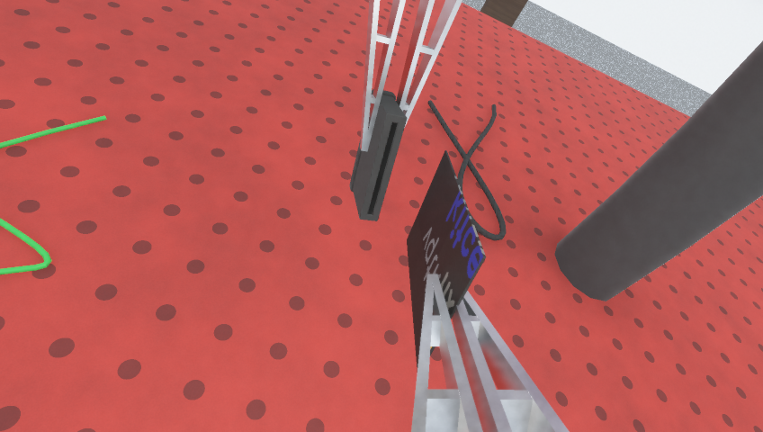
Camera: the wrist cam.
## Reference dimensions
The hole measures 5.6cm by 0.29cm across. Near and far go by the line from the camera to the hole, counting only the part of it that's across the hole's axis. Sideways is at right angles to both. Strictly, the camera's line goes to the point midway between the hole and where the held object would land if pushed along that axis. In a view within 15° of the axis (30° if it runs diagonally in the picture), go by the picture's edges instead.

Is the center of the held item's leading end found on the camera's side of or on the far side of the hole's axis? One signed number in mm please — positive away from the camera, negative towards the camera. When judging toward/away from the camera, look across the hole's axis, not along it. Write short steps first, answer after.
Tip at (425, 198), hole at (381, 171)
Gap along the axis ≈ 24.5 mm
Pushed straight in, it lands at (413, 176)
Its miss has a component of 17.4 px away from the camera
Scale that way ≈ 1.58 px/mm
Offset = 17.4 / 1.58 = 11.0 mm
Answer: 11.0
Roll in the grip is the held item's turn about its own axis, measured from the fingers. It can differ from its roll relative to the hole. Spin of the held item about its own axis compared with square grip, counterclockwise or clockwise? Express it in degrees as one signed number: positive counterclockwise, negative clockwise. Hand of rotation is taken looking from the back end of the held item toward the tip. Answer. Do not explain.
-18
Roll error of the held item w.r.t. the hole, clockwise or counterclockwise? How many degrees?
4° clockwise
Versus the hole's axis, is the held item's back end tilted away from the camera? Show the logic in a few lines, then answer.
Tip at (425, 198)
50 mm back along its center line: (436, 256)
If it were straight, that would be at (457, 259)
The difference has a component of 10.6 px towards the camera
At about 1.83 px/mm, that's 10.6 / 1.83 = 5.8 mm
Its back end leans asin(5.8 / 50) = 7° that way, so its tip points away from the camera
Answer: no
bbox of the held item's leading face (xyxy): [407, 152, 445, 238]
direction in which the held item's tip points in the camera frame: [0.01, -0.50, 0.86]
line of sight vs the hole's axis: 28°
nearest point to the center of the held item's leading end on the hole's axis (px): (390, 193)
